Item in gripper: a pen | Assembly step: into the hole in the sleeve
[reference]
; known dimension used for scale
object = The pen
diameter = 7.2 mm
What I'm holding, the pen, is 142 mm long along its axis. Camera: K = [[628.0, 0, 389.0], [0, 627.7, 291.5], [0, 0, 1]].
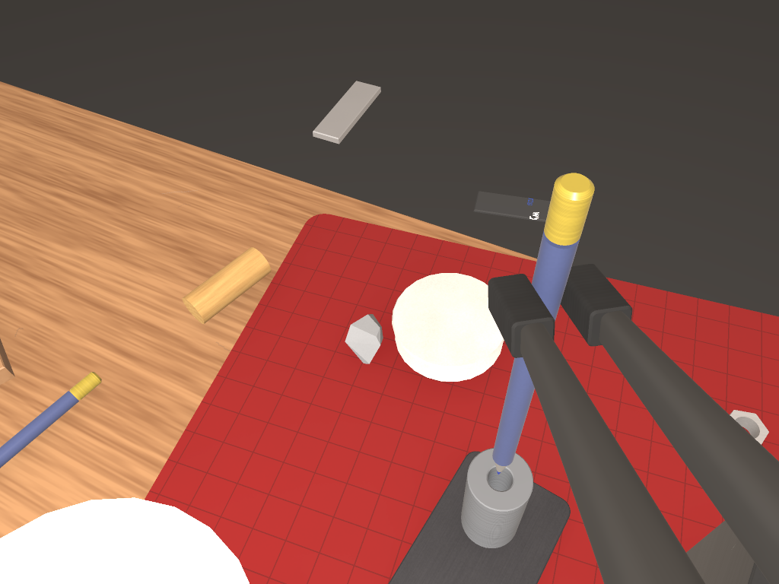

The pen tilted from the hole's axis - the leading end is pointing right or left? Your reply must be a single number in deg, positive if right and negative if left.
0

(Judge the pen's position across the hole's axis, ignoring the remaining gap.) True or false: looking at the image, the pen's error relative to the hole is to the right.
False

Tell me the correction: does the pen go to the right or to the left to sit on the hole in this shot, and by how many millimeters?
To the right, 1.1 millimeters

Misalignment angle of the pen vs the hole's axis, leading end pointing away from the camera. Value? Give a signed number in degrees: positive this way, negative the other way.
0

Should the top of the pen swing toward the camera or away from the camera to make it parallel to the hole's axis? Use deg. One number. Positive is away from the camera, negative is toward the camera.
0

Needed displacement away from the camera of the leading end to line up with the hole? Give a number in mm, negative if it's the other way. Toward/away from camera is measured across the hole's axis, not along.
-1.4

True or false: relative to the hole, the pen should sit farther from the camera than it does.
False
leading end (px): (498, 473)
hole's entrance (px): (500, 478)
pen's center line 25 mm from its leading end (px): (505, 445)
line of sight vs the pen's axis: 22 degrees
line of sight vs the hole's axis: 22 degrees

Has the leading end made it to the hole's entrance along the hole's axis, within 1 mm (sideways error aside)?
yes
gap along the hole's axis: 0.2 mm
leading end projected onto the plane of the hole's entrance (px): (498, 473)
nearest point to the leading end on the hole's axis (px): (500, 478)
